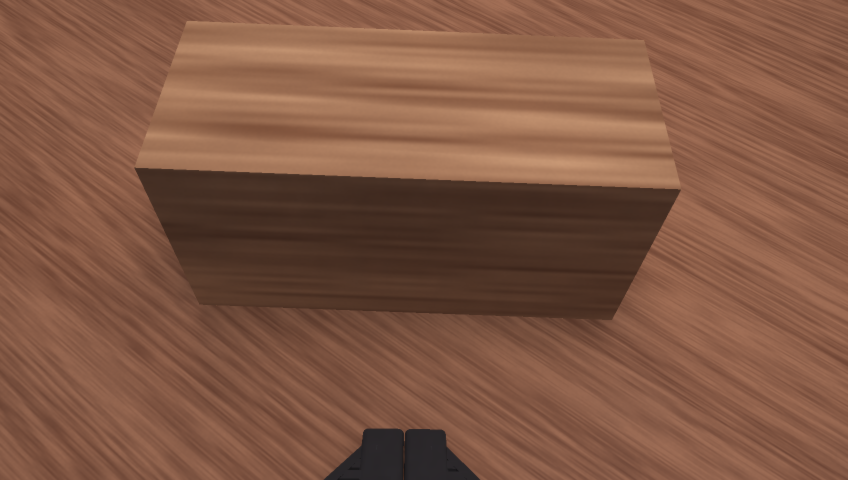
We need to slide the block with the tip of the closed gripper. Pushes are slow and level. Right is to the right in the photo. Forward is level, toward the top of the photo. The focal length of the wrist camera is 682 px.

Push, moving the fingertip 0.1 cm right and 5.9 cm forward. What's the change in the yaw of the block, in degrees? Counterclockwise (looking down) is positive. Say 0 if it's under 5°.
0
